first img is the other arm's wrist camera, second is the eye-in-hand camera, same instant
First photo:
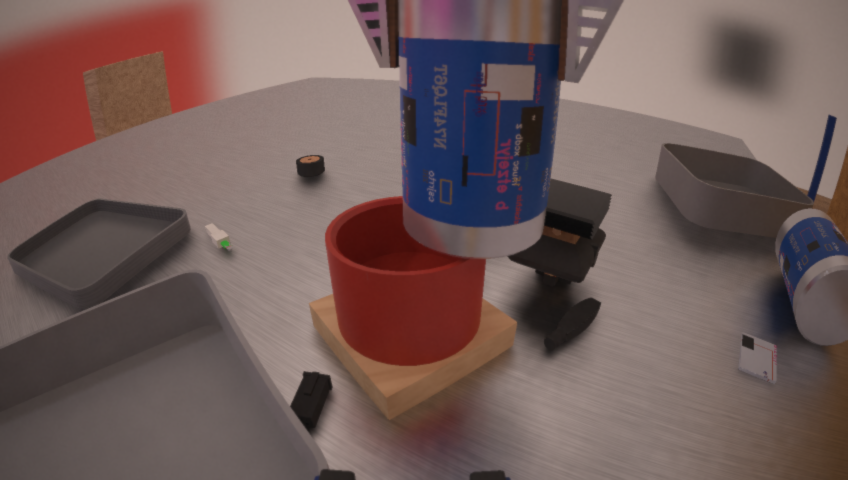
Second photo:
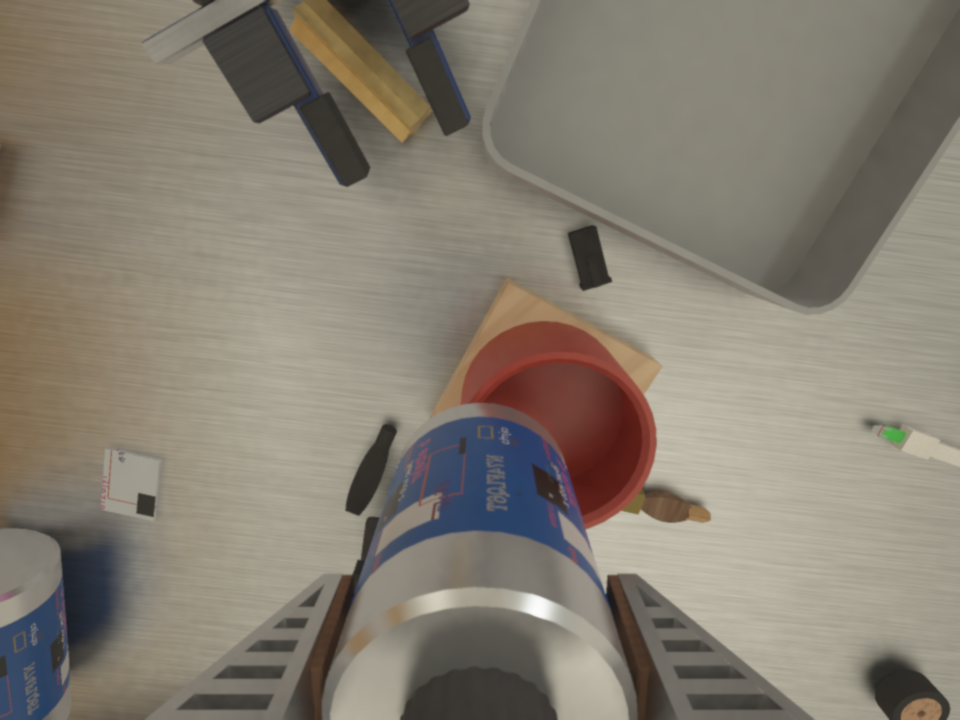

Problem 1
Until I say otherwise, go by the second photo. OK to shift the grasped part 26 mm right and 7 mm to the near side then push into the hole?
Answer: Yes. It's already straight, so go ahead.
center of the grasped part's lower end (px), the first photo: (473, 223)
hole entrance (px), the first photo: (406, 228)
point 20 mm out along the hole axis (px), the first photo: (405, 182)
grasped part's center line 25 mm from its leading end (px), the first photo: (476, 165)
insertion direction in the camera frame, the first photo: [0.01, 0.87, 0.50]
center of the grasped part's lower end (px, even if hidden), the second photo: (481, 480)
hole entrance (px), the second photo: (556, 447)
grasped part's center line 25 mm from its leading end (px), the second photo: (481, 521)
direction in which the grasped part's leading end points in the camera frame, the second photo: [0.01, -0.27, 0.96]
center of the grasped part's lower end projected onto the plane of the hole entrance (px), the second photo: (481, 476)
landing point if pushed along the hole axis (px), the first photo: (473, 229)
